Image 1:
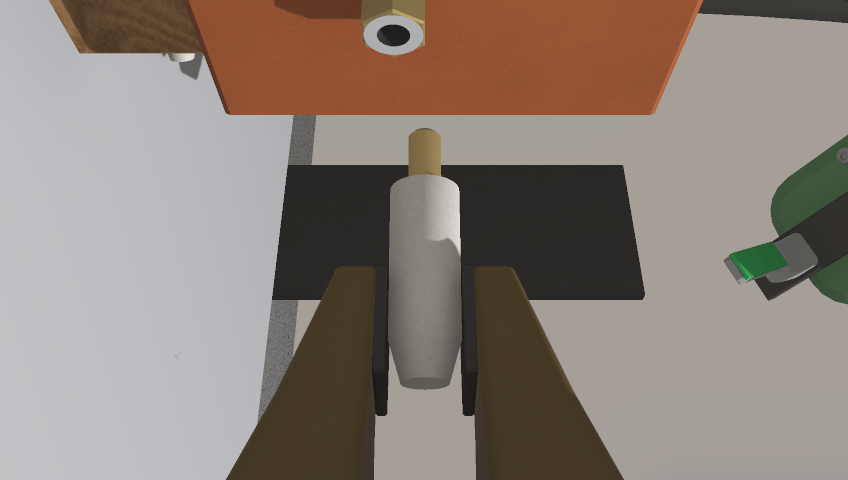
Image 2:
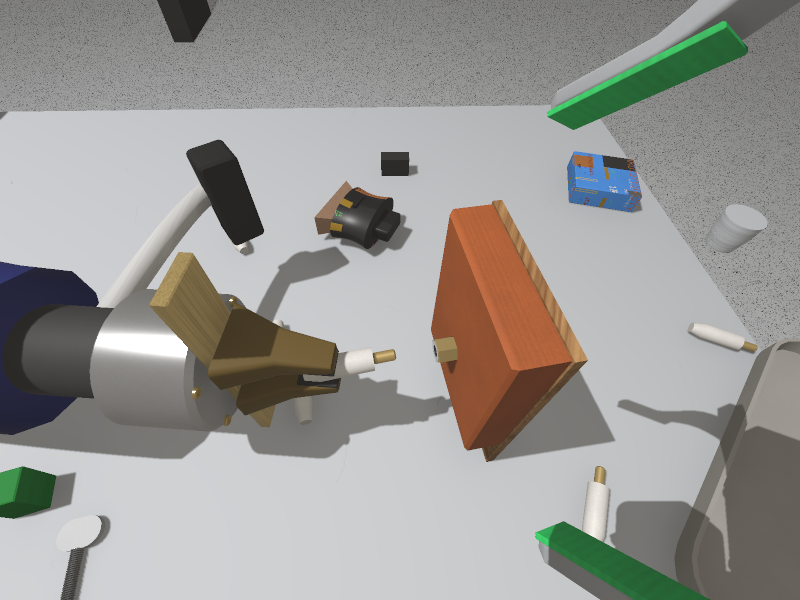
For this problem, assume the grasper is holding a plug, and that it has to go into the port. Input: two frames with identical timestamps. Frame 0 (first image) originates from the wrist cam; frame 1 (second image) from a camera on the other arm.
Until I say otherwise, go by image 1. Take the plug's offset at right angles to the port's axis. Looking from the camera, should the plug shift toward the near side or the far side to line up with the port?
Near side

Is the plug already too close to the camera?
No

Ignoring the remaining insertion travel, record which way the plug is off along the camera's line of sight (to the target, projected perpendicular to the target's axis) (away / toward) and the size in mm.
Away, 0.8 mm

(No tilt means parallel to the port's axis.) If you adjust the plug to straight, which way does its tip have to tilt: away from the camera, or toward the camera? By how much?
Away from the camera, 2 degrees

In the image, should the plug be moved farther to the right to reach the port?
No

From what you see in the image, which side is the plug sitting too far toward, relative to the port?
The right

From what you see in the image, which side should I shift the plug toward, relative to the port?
The left
